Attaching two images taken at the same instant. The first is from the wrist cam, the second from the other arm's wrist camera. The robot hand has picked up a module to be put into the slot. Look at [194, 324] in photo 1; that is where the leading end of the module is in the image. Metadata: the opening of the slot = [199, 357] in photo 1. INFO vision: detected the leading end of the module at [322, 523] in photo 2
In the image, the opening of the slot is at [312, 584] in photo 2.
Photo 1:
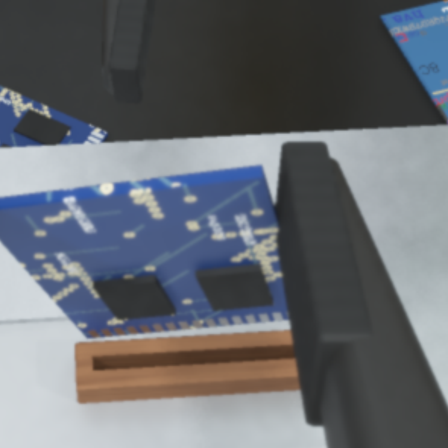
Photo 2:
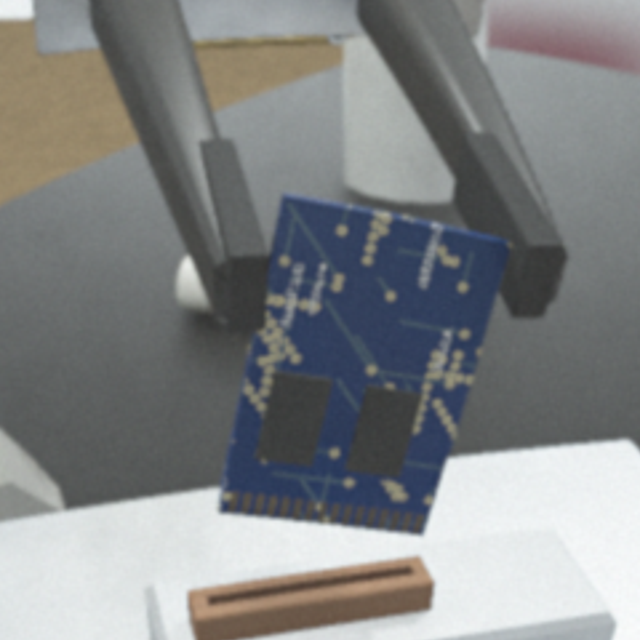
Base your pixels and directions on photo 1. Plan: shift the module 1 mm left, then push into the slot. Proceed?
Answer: Not yet. That move goes the wrong way. Tilt the module's tail end 12.5 deg right and 9.9 deg away from the camera, pivoting on its leading end. Twist it 3.7 deg counterclockwise, as seen from its tail end. Shift the module 1 mm right. Then guide it straight in.
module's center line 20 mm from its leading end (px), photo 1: [167, 277]
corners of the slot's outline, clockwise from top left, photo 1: [92, 356], [305, 343], [307, 357], [92, 370]
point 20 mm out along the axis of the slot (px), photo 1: [207, 297]
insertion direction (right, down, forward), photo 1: [0.00, 0.62, 0.78]
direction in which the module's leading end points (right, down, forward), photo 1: [0.24, 0.49, 0.84]
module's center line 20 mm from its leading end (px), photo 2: [353, 404]
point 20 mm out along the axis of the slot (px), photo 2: [315, 481]
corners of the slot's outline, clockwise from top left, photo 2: [205, 596], [410, 565], [415, 574], [208, 606]
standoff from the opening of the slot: 12 mm
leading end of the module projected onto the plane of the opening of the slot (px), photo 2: [320, 583]
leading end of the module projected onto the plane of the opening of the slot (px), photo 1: [191, 358]
